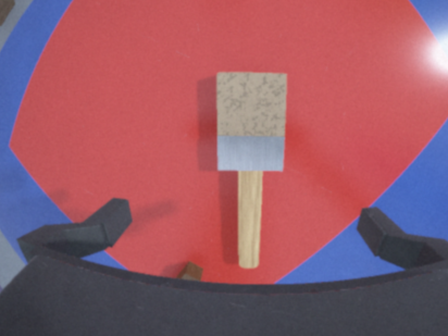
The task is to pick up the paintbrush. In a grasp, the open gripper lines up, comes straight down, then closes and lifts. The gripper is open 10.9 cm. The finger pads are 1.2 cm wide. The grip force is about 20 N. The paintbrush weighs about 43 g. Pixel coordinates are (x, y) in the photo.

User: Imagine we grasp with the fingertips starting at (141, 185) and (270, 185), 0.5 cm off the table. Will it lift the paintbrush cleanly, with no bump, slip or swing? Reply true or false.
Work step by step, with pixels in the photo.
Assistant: Way in: clear.
The fingers overlap it by 0.7 cm from their tips.
Width at the pads: 2.3 cm
Once gripped, the pads press on it head-on.
Weight: about 43 g
Center of mass: (250, 163), 1.9 cm horizontally from the middle of where it's gripped
The pads can hold that.
Answer: true
